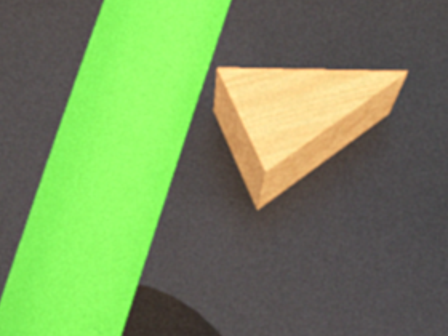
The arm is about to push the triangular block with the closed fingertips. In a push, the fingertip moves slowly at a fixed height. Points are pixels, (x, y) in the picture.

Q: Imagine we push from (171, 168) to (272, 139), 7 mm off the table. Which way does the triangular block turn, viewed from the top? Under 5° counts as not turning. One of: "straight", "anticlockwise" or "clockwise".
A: straight
